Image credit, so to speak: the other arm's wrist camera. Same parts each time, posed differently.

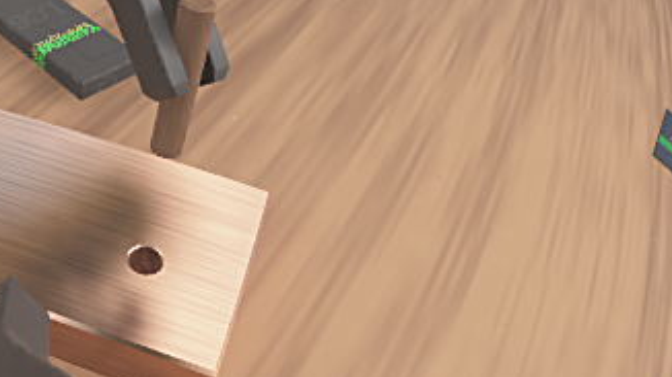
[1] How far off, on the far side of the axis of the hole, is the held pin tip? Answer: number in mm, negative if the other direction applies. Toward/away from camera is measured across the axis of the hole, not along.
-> 6
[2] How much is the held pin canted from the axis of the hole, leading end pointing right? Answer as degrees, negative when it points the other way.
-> -2.4
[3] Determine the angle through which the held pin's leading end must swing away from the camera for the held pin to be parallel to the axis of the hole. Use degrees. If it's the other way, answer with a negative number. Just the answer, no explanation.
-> 6.3
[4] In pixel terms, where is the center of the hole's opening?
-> (145, 260)

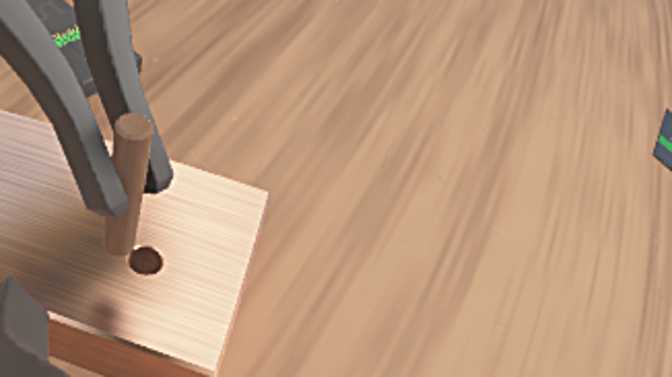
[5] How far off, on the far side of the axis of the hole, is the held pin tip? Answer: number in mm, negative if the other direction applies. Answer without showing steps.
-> -7
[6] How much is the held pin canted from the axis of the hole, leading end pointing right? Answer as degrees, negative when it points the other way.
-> 0.0
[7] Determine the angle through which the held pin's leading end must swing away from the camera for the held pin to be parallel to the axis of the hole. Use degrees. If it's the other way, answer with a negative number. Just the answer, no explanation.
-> 0.0
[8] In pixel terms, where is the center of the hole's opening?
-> (145, 260)

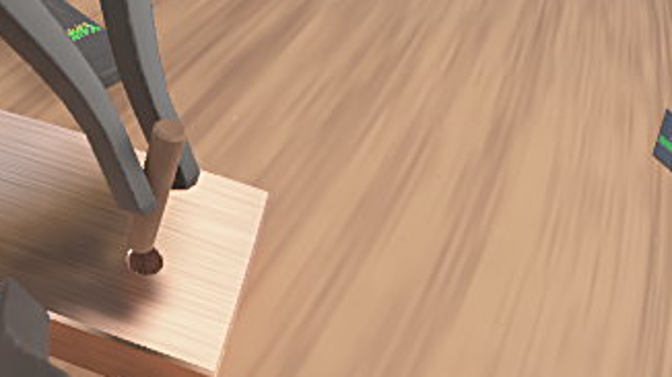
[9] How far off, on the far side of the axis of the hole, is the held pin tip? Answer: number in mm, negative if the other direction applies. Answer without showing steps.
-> 2
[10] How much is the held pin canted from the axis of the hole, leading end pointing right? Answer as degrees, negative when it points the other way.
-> -3.9
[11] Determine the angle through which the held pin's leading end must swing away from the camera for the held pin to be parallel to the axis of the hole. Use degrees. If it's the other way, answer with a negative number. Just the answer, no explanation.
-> 4.3
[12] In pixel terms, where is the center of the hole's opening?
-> (145, 260)

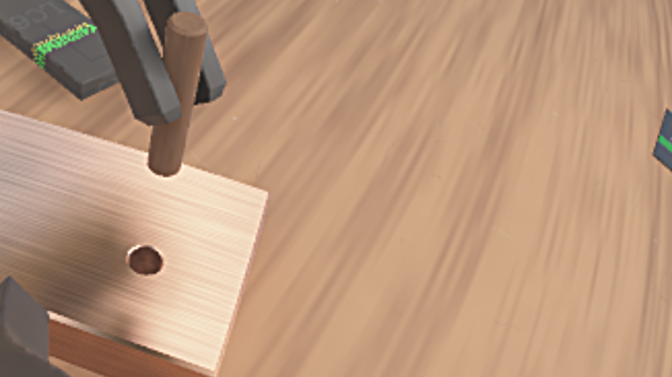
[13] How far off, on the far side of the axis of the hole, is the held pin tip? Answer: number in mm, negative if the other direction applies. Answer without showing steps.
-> 0
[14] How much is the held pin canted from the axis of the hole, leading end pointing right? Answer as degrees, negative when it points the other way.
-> 0.0
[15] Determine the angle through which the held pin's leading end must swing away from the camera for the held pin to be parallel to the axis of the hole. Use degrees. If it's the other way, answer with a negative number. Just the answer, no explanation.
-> 0.0
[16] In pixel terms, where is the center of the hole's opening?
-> (145, 260)

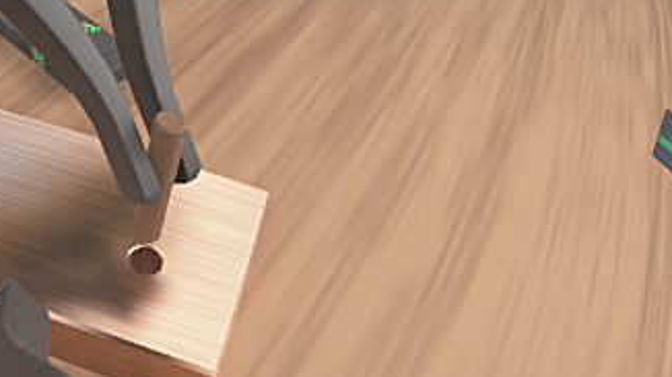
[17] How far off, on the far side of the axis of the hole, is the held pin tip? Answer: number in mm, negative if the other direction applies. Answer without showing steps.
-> 4
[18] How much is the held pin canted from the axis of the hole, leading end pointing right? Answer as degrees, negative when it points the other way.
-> -1.5
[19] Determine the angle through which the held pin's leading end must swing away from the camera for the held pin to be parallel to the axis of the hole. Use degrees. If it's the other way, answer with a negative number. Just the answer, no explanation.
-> 2.3
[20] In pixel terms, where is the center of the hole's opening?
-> (145, 260)

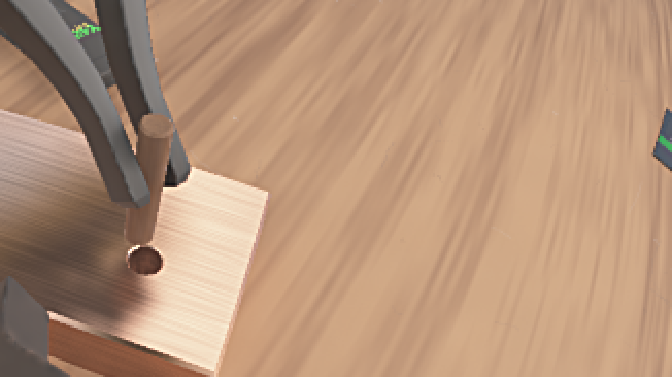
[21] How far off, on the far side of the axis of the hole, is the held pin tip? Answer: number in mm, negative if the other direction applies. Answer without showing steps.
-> 2
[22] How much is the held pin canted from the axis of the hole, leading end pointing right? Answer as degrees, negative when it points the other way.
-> 0.0
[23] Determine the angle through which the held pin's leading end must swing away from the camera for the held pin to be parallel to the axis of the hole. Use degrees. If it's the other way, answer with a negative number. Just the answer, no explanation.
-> 0.0
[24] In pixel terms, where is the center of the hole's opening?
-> (145, 260)

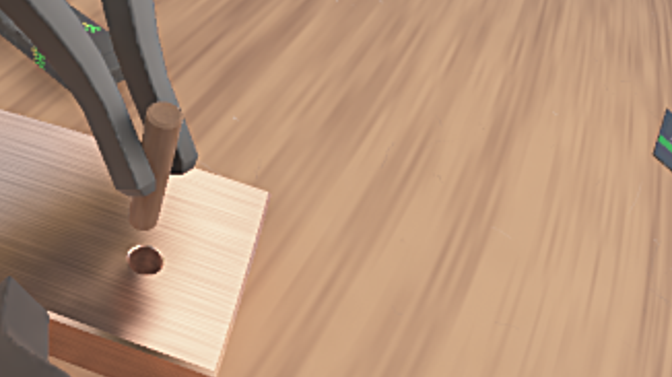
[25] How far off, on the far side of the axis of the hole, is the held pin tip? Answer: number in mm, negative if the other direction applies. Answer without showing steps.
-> 3
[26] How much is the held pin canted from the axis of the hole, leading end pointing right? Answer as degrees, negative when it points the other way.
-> -1.5
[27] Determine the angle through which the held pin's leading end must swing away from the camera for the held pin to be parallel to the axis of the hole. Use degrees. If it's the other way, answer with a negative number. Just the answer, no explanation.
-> -4.5
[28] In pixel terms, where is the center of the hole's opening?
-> (145, 260)

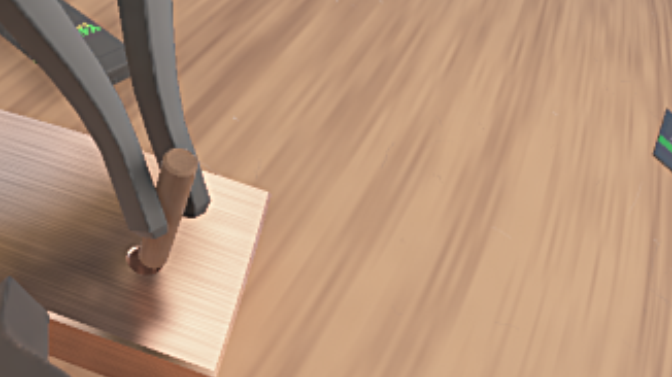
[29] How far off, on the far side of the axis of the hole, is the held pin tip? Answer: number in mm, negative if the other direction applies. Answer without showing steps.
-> -1
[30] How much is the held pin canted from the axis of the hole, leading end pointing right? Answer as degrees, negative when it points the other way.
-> -2.5
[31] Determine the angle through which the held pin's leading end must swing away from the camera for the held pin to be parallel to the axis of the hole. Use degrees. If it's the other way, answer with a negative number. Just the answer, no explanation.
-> -4.3
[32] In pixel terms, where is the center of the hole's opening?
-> (145, 260)
